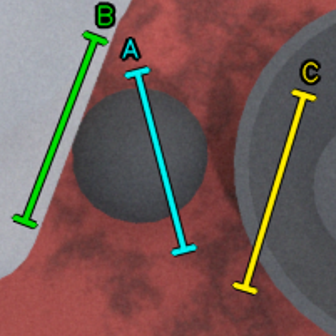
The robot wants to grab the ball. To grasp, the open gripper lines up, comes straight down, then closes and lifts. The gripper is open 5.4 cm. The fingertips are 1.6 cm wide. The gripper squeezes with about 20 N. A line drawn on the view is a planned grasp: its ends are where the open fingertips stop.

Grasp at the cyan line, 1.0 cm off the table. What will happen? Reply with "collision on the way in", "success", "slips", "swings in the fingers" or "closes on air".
success
